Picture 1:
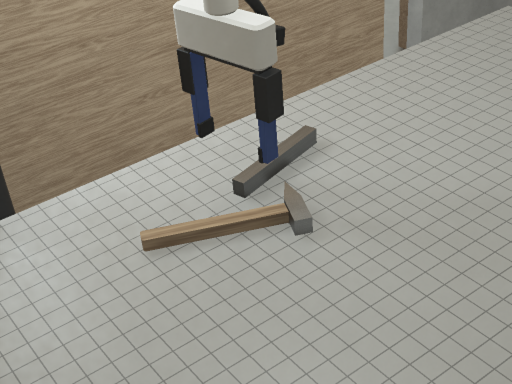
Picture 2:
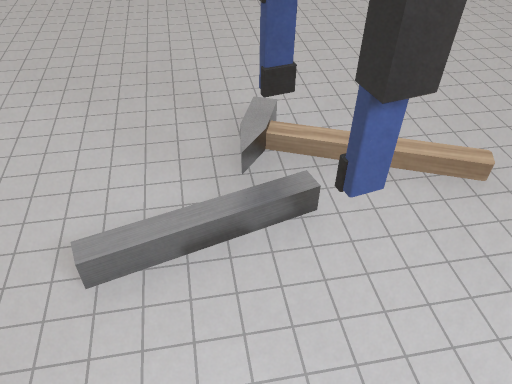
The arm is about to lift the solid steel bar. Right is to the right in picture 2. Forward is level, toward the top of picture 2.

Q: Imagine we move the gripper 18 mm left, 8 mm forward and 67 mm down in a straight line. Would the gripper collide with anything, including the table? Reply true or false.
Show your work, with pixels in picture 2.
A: Path of the gripper's tip: (311, 132) to (278, 199)
Height above the table: 71 mm to 4 mm
After 51 mm, a finger hits the hammer at (244, 143).
Answer: true
